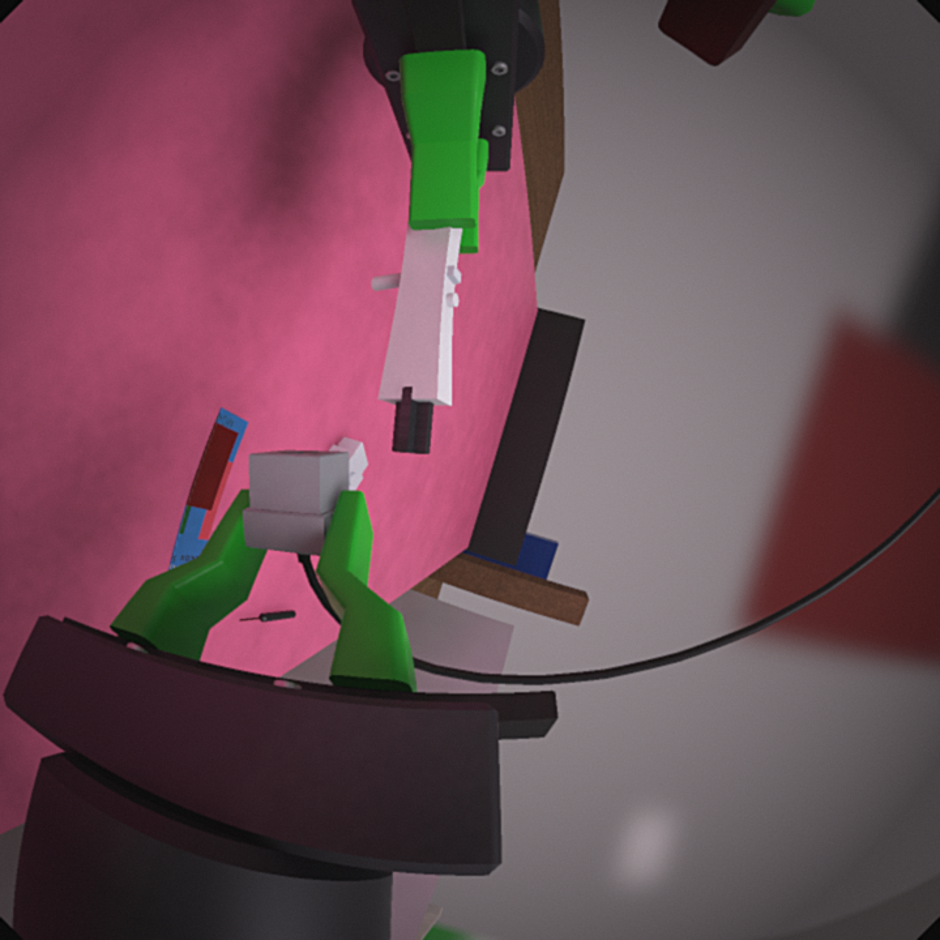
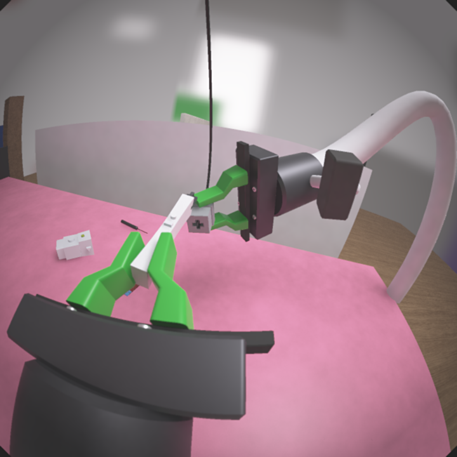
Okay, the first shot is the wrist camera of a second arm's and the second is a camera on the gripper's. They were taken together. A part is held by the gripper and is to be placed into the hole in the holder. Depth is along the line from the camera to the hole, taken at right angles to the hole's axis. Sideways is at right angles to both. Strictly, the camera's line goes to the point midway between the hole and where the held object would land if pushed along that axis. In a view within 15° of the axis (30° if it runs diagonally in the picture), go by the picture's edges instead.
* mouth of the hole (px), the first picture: (300, 452)
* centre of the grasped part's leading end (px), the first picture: (410, 453)
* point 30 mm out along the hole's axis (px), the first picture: (305, 339)
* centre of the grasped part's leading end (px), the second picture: (192, 196)
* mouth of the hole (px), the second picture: (197, 224)
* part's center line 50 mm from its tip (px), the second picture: (166, 234)
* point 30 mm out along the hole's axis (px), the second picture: (190, 248)
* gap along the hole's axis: 0.6 mm
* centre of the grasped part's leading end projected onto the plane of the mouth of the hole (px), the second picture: (192, 196)
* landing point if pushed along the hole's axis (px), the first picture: (410, 455)
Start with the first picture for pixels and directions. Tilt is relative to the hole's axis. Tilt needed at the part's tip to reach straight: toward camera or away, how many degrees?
Away, 5°
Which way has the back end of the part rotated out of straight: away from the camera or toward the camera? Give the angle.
Away from the camera, 5°
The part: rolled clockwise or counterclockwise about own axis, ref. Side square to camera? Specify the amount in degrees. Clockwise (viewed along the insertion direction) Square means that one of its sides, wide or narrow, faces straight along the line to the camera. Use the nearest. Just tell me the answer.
clockwise, 27°
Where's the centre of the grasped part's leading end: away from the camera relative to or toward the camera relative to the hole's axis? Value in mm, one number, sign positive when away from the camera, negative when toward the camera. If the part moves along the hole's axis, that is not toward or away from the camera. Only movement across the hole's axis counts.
-8.5
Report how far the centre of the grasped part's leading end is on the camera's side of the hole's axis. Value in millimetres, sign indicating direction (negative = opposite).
8.5
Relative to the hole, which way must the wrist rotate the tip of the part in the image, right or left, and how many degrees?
Right, 4 degrees
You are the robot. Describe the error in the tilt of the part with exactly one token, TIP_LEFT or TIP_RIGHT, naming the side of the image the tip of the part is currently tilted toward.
TIP_LEFT
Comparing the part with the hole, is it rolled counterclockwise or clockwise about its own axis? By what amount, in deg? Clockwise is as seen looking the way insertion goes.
clockwise, 16°
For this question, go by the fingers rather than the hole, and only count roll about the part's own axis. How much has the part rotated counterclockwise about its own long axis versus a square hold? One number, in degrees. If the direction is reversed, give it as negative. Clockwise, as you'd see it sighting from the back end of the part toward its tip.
-16
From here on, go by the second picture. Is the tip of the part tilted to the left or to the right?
The tip is tilted to the right.
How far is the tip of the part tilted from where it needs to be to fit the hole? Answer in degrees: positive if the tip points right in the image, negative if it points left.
+6°
